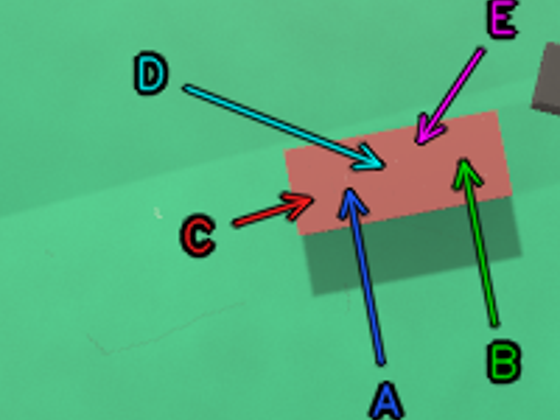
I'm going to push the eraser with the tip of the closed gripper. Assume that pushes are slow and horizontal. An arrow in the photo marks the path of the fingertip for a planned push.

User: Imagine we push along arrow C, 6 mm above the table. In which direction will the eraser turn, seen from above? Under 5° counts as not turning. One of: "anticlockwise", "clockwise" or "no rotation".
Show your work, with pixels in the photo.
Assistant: The push goes from [236, 223] to [308, 200].
In the photo, it goes mostly right.
The center of mass is at [398, 173].
The push's line passes through the center of mass.
Pushing right, through the center of mass, slides it with almost no turn.
Answer: no rotation
